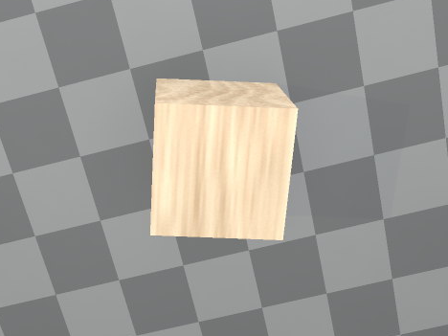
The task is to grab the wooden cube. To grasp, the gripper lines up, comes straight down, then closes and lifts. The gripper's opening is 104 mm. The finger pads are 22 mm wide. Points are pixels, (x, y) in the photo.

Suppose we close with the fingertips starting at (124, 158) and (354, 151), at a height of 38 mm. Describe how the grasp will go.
It's held firmly, and lifts cleanly.
